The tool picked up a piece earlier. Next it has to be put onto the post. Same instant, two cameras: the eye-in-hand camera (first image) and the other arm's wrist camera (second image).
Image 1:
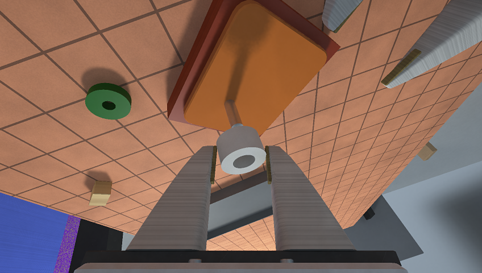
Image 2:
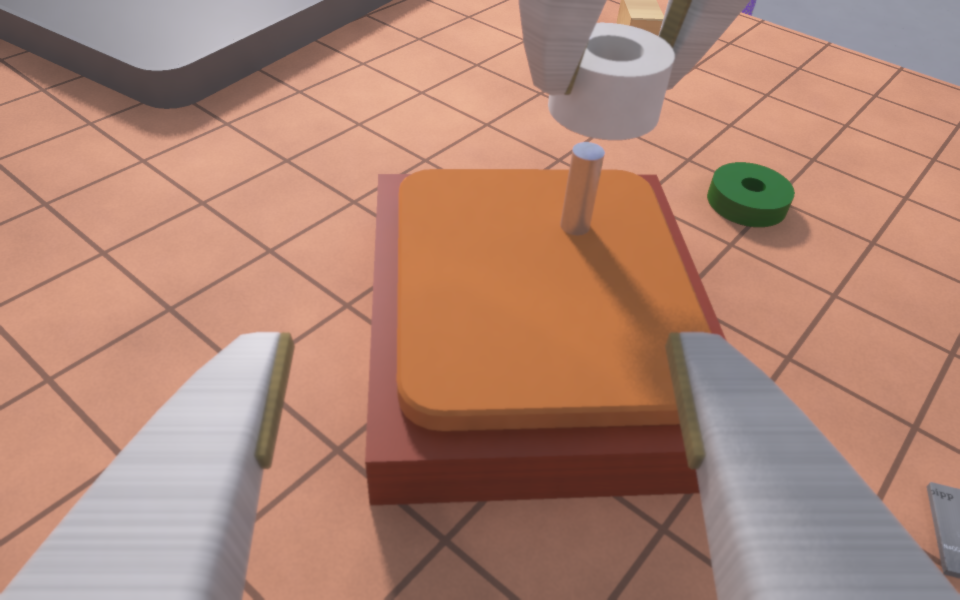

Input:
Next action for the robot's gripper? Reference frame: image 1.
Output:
Move the piece 2.5 mm right. Then slide it straight on.
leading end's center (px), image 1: (237, 140)
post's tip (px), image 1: (237, 127)
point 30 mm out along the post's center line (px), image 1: (249, 163)
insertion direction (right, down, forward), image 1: [-0.25, -0.75, 0.61]
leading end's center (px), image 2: (603, 111)
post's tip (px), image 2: (588, 150)
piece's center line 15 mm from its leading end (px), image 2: (613, 55)
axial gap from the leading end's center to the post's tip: 11.0 mm
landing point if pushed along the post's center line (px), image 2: (596, 148)
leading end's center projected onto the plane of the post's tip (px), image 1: (233, 128)
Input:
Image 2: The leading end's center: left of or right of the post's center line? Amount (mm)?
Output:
right, 1.8 mm
